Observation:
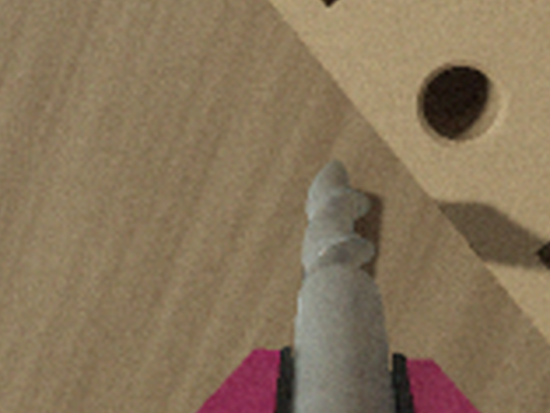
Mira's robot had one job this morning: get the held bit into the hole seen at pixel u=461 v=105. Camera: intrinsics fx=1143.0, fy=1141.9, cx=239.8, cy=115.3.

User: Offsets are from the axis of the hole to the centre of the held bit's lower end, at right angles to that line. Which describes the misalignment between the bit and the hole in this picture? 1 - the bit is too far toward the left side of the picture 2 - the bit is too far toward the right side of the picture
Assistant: 1
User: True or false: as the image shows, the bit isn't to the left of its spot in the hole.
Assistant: False
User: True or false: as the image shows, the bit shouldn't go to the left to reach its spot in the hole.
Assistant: True
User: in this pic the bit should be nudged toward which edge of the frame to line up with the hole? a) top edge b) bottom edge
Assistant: a
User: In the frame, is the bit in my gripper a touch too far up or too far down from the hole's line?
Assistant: down
